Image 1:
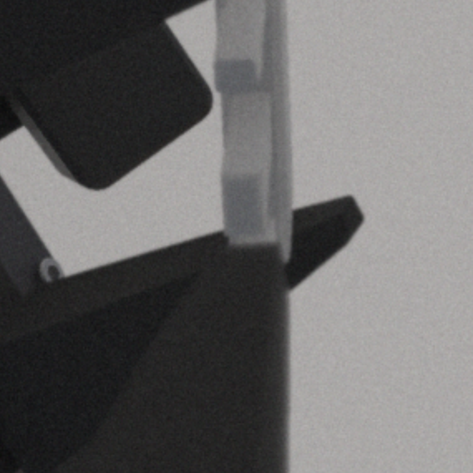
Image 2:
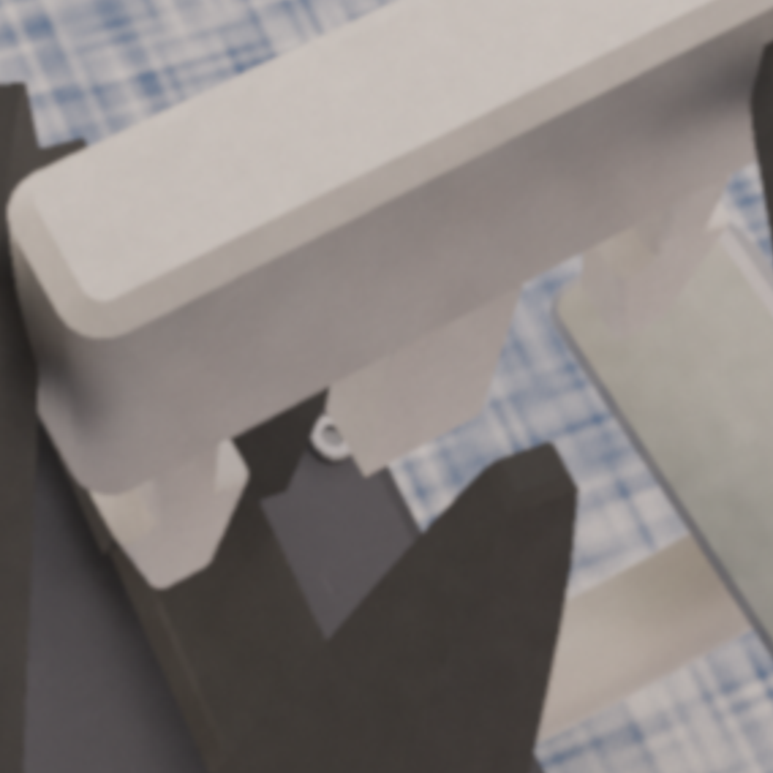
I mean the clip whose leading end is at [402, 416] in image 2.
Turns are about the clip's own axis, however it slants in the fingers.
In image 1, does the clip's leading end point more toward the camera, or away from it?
toward

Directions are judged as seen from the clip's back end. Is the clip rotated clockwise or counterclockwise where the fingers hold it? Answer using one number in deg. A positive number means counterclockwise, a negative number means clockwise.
+27
